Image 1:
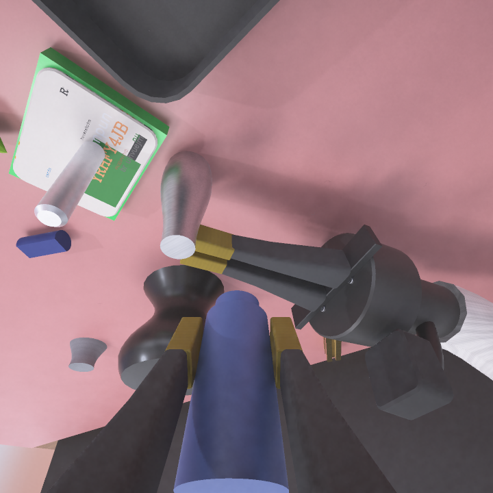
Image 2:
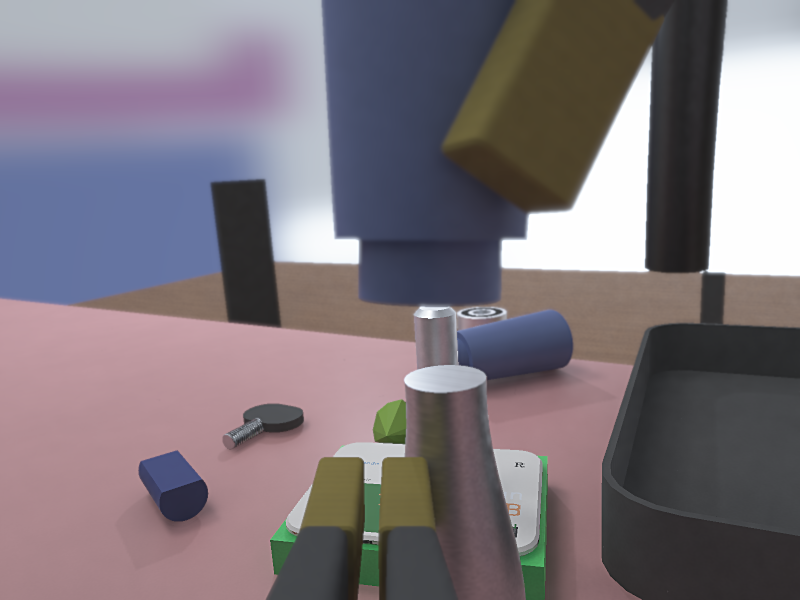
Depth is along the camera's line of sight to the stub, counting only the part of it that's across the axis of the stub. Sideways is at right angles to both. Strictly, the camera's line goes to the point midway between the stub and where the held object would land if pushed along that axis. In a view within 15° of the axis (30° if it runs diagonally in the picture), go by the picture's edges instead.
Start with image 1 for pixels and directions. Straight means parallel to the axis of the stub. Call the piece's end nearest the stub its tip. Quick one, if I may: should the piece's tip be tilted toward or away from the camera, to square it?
Toward

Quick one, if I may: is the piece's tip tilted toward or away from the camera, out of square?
Away

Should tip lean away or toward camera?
toward

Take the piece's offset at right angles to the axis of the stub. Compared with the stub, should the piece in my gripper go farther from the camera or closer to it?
It should go closer to the camera.

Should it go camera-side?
Yes.

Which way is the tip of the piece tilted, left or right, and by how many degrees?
Right, 6 degrees

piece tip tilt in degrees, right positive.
6

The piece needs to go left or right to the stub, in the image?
Left

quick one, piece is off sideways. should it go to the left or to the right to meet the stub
to the left

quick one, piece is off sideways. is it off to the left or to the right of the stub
to the right
